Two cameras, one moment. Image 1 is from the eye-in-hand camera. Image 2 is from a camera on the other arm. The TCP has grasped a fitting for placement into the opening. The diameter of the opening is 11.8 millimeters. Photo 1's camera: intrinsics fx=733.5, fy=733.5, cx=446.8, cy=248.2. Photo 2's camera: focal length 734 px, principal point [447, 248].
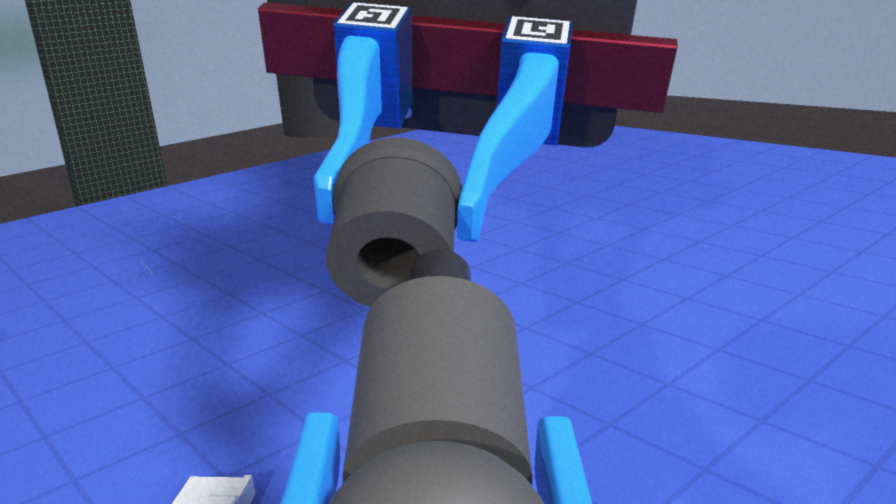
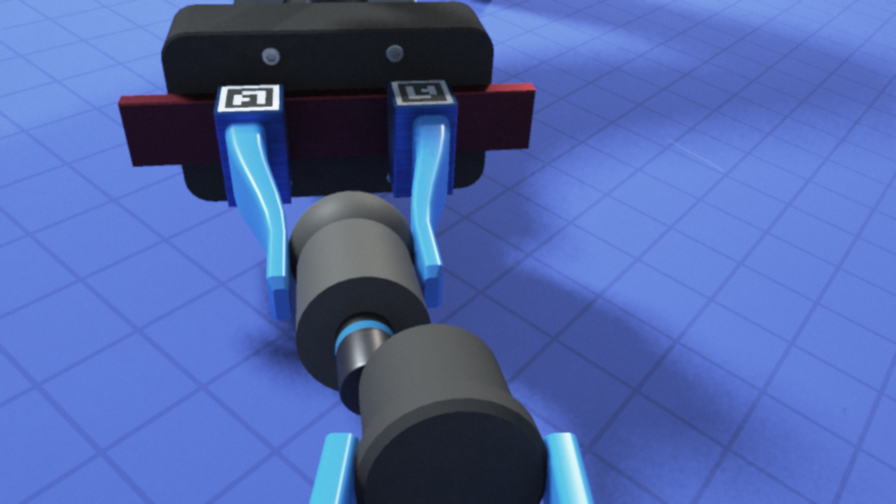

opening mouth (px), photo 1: [389, 263]
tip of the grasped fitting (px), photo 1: [440, 272]
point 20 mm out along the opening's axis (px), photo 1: [378, 342]
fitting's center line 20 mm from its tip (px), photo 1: [439, 350]
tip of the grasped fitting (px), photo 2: [372, 390]
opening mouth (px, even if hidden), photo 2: [430, 387]
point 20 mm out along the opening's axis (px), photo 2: [416, 328]
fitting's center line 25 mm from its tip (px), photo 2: [361, 315]
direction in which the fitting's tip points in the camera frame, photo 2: [0.18, 0.40, -0.90]
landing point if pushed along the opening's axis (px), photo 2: [373, 395]
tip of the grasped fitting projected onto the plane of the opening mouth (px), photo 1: [440, 267]
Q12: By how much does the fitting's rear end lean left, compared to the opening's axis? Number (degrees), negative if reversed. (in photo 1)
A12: -1
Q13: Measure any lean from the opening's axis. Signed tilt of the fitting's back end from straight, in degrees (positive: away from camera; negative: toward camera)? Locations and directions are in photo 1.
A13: -2°
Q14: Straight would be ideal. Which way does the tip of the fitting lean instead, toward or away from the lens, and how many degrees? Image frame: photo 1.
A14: Away from the lens, 2°
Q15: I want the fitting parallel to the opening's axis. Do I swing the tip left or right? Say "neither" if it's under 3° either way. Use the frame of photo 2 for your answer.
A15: neither
